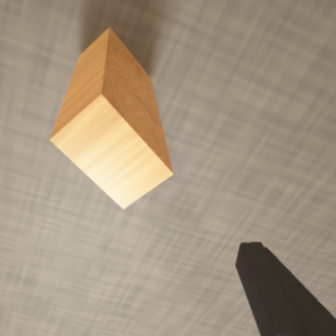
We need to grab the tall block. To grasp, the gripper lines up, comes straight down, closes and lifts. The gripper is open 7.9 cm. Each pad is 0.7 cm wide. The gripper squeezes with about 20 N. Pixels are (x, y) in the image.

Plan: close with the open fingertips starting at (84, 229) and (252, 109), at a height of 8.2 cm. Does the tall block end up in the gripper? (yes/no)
no
